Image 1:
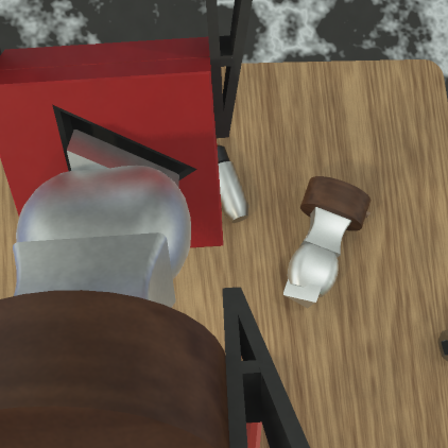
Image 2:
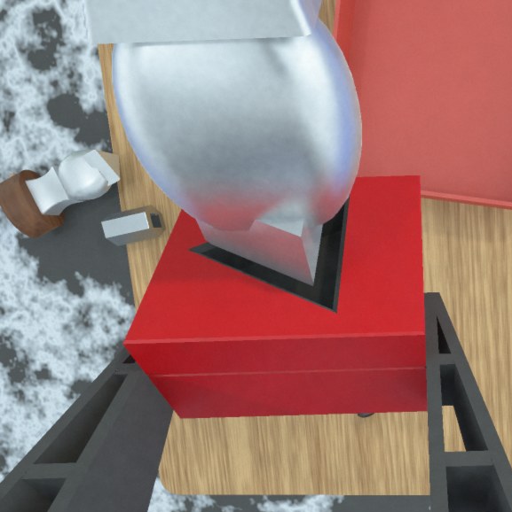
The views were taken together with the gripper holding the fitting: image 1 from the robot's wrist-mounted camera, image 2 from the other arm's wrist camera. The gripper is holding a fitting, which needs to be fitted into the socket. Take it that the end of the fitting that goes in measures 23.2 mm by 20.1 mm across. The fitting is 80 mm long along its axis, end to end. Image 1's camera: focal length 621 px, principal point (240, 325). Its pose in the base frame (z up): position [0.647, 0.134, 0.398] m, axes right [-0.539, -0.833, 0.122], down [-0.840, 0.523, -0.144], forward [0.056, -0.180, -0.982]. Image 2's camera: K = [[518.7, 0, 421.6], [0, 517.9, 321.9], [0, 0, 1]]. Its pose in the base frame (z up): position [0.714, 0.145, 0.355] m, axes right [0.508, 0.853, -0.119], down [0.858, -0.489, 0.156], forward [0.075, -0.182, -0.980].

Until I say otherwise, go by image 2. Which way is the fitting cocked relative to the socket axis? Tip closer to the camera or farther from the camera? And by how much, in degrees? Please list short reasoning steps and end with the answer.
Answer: Tip at (283, 241)
30 mm back along its center line: (230, 67)
If it were straight, that would be at (231, 67)
The difference has a component of 0.3 px farther from the camera
At about 3.36 px/mm, that's 0.3 / 3.36 = 0.1 mm
Its back end leans asin(0.1 / 30) = 0° that way
So: 0°

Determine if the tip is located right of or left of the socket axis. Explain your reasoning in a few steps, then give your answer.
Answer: Tip at (283, 241), socket at (291, 246)
Gap along the axis ≈ 1.1 mm
Pushed straight in, it lands at (285, 246)
Its miss has a component of 6.5 px left
Scale that way ≈ 5.8 px/mm
Offset = 6.5 / 5.8 = 1.1 mm
So: Left
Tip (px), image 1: (117, 176)
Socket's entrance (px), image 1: (112, 174)
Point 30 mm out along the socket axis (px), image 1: (95, 251)
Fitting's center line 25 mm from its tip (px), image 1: (104, 239)
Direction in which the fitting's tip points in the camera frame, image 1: [-0.06, -0.65, 0.76]
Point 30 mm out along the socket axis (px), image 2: (242, 75)
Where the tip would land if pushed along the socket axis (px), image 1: (118, 174)
